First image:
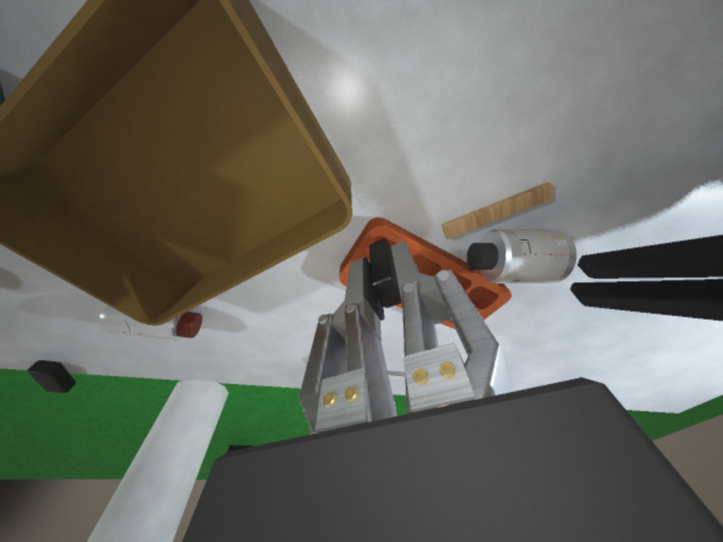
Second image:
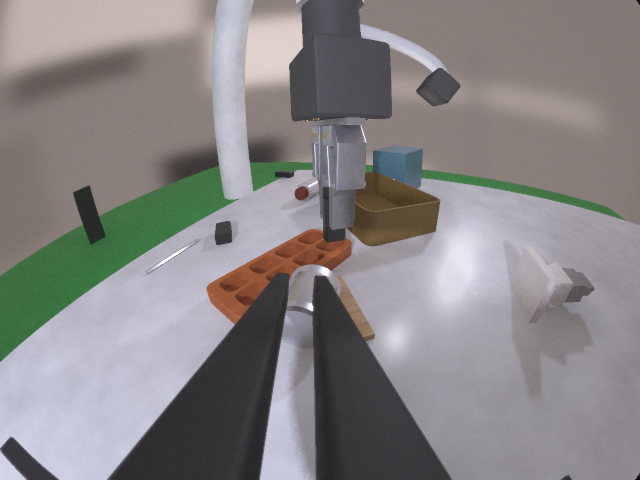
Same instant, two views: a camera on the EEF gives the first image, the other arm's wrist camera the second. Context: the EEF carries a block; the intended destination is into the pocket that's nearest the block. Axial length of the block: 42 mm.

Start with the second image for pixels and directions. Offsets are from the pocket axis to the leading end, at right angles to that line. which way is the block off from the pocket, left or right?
right
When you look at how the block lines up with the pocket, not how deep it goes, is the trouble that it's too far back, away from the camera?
Yes
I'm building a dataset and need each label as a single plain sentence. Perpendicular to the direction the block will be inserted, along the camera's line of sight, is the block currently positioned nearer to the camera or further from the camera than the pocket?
It is positioned further from the camera.
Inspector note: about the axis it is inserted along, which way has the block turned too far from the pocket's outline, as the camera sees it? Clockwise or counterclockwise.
clockwise
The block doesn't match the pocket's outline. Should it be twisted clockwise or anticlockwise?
anticlockwise
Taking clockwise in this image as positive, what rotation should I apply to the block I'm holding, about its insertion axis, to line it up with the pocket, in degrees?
-33.2°
